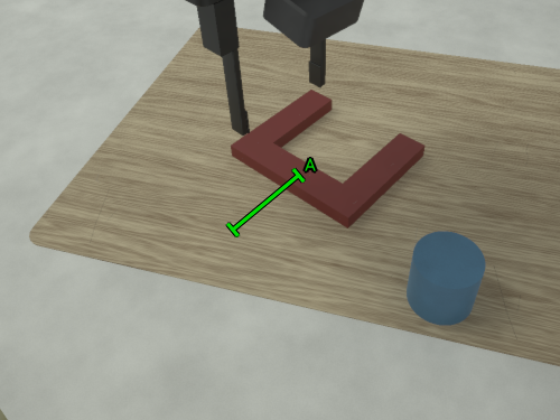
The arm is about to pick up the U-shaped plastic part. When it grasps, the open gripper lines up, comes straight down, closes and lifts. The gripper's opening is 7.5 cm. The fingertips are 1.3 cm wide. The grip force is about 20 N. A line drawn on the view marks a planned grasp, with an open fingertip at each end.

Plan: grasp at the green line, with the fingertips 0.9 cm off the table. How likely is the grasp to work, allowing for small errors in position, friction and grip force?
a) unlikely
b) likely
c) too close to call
a
